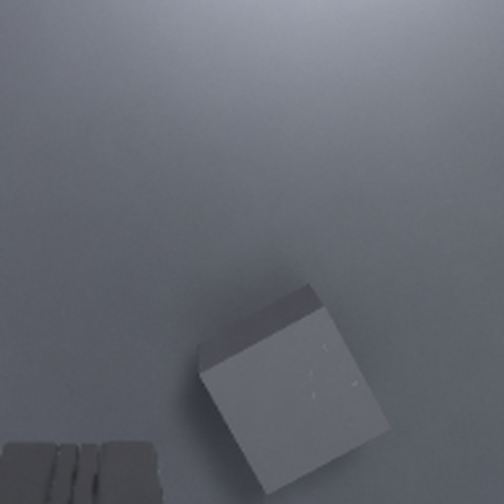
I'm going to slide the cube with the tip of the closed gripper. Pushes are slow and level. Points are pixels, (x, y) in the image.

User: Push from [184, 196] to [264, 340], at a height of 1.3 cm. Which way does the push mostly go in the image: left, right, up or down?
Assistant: down

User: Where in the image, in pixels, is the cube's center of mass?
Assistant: [289, 384]

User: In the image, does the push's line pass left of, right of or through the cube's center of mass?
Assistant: Through it

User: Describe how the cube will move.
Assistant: It slides along with almost no turn.
